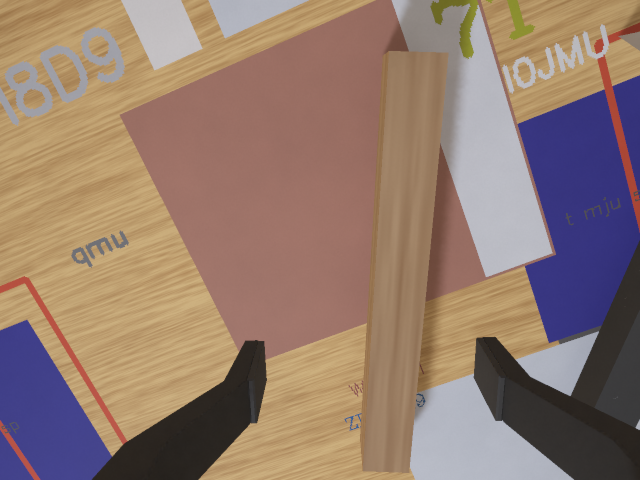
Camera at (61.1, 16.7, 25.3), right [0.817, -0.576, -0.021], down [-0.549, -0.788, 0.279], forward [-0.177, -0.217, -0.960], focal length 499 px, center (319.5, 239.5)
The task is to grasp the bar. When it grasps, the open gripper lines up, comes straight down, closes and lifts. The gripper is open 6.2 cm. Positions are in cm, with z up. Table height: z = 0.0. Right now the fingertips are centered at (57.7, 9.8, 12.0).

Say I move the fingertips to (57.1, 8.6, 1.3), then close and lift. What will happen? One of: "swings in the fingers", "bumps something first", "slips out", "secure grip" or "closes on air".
bumps something first

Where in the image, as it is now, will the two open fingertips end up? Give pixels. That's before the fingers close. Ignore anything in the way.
(296, 277) and (417, 275)

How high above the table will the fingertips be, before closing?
1.3 cm

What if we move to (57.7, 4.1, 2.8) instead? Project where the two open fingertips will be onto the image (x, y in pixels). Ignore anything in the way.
(356, 350) and (481, 348)

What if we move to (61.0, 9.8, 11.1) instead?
(355, 290) and (561, 287)

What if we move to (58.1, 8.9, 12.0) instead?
(292, 377) and (499, 374)

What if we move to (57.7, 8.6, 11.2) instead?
(291, 374) and (486, 372)
